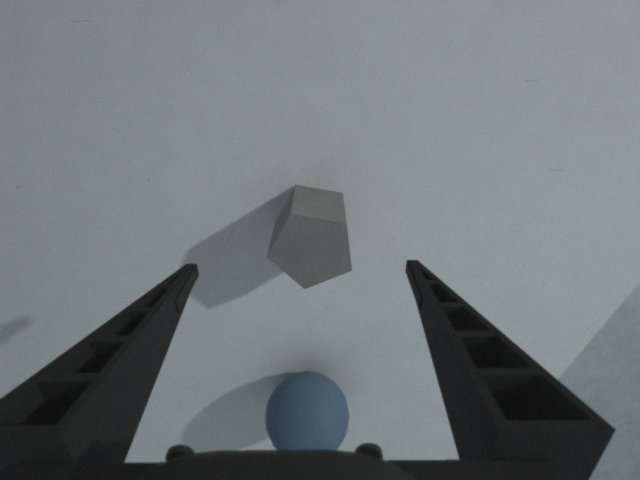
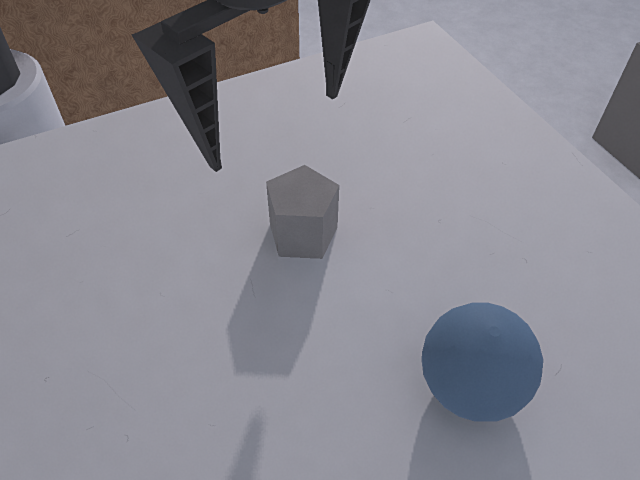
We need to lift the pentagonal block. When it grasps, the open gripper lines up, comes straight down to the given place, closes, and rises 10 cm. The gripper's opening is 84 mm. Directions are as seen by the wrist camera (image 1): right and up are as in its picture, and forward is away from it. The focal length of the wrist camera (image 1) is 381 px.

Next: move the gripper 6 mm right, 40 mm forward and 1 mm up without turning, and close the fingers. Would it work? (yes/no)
no

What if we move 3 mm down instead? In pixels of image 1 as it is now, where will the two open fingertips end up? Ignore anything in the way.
(198, 276) and (405, 272)

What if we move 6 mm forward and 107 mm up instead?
(202, 14) and (402, 9)
